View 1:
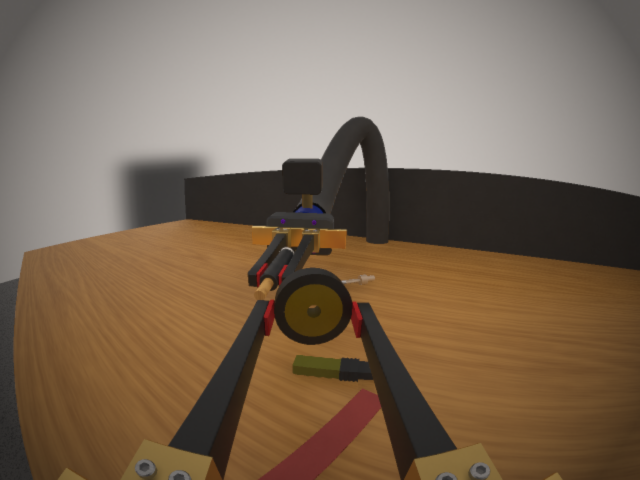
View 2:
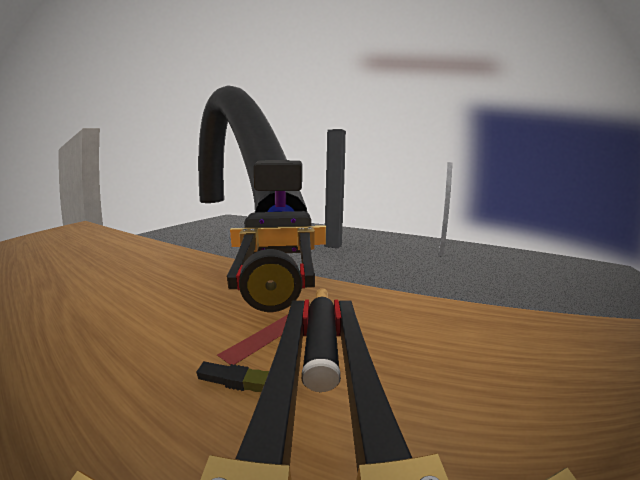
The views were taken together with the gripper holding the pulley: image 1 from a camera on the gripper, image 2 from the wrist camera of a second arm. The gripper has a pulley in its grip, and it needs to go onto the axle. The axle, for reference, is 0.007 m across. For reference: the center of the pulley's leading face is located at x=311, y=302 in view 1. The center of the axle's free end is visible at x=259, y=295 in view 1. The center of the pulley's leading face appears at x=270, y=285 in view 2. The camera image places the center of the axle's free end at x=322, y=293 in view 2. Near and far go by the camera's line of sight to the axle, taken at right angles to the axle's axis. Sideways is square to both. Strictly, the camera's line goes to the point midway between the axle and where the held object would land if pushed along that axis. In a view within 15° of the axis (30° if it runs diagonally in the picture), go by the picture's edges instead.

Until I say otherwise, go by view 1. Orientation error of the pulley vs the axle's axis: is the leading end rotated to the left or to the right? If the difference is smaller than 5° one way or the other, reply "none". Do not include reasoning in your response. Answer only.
left

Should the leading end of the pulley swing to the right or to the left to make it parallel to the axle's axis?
right

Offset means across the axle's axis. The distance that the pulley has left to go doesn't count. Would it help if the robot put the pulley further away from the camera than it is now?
Yes

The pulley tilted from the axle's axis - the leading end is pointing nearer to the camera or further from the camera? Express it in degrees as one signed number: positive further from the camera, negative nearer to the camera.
11
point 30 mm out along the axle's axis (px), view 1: x=241, y=322
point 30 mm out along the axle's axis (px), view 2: x=322, y=277
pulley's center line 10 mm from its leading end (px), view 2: x=270, y=279
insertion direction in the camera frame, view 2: [-0.01, 0.19, -0.98]
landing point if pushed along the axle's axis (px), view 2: x=269, y=289
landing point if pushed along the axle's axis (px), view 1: x=312, y=297
